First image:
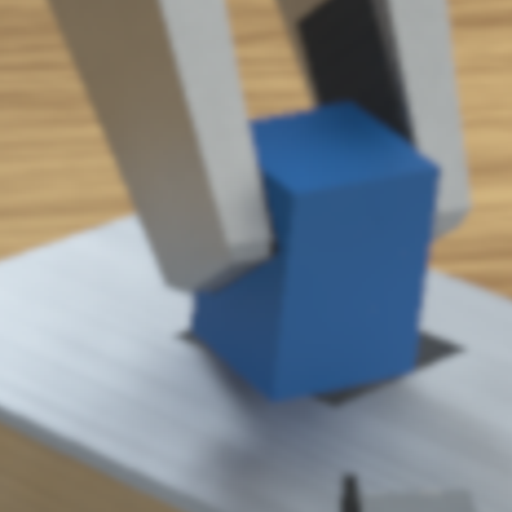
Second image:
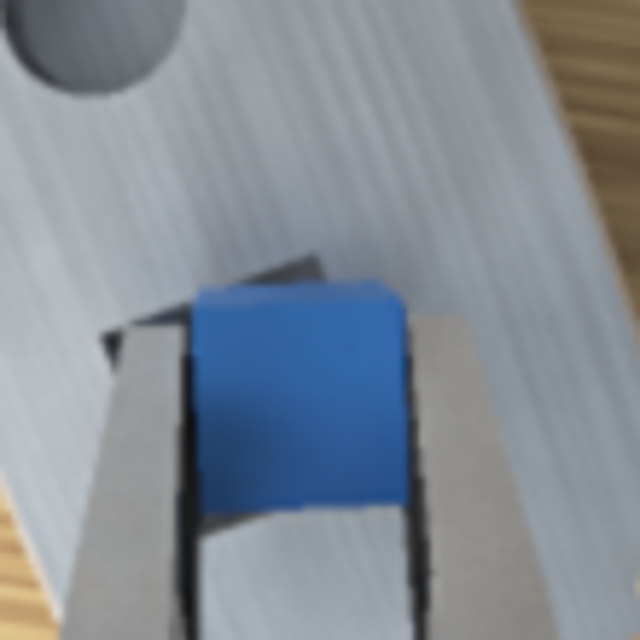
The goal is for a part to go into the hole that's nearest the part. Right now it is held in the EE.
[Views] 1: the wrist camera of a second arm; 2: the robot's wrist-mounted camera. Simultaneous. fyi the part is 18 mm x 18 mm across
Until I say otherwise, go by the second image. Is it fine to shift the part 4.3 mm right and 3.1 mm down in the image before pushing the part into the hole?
No. That move goes the wrong way. Swing the part's back end 3° down in the image, pivoting on its leading end. Twist it 19° counterclockwise, as seen from its back end. Move the part 4.3 mm left and 3.1 mm down in the image. Then slide it straight in.

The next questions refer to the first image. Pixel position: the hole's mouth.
[320, 342]

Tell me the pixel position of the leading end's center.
[300, 351]

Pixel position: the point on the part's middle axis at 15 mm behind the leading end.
[314, 228]

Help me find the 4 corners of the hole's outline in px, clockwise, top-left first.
[170, 335], [306, 282], [469, 349], [335, 407]

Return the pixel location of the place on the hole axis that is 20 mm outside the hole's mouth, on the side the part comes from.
[339, 174]

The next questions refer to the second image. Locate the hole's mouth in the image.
[249, 401]

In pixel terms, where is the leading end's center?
[291, 373]

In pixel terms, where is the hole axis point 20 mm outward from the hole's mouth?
[243, 443]

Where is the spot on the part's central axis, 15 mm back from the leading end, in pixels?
[297, 392]

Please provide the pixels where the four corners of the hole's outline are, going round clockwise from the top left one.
[98, 335], [316, 251], [398, 466], [183, 545]

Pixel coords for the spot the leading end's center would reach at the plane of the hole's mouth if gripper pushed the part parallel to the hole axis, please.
[291, 371]

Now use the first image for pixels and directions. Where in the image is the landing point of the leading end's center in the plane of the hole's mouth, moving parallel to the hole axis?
[299, 358]

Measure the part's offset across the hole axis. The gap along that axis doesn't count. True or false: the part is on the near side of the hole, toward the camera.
True

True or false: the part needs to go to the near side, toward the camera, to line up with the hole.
False
